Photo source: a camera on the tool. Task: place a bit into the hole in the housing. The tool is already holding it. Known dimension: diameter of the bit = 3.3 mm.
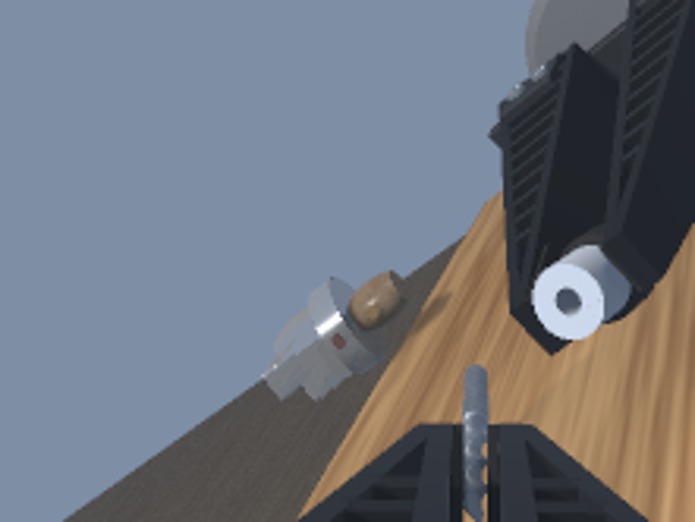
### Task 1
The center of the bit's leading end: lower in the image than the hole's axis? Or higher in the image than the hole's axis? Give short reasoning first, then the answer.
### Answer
Leading end at (475, 376), hole at (568, 301)
Gap along the axis ≈ 30.1 mm
Pushed straight in, it lands at (555, 315)
Its miss has a component of 15.6 px toward the bottom of the picture
Scale that way ≈ 6.12 px/mm
Offset = 15.6 / 6.12 = 2.5 mm
Answer: lower
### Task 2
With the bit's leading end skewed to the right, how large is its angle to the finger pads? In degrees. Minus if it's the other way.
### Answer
0
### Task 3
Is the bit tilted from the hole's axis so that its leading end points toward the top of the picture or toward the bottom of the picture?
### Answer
down
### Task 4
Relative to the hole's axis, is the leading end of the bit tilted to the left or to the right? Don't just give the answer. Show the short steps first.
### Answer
Leading end at (475, 376)
30 mm back along its center line: (475, 446)
If it were straight, that would be at (368, 457)
The difference has a component of 97.7 px to the right
At about 7.68 px/mm, that's 97.7 / 7.68 = 12.7 mm
Its back end leans asin(12.7 / 30) = 25° that way, so its leading end points to the left
Answer: left
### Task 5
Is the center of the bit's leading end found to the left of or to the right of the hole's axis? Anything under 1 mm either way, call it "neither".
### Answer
left
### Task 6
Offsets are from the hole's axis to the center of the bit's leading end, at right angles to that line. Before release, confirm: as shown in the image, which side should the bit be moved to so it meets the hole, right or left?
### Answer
Right
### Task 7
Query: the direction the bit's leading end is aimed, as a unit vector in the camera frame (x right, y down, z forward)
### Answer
[0.01, 0.04, 1.00]
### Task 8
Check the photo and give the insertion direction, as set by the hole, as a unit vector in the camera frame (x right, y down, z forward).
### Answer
[0.44, -0.04, 0.90]
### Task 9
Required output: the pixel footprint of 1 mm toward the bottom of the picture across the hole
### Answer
6.1
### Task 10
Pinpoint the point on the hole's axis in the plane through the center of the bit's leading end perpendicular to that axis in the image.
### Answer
(490, 360)
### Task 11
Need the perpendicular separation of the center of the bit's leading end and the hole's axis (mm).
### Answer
3.4 mm
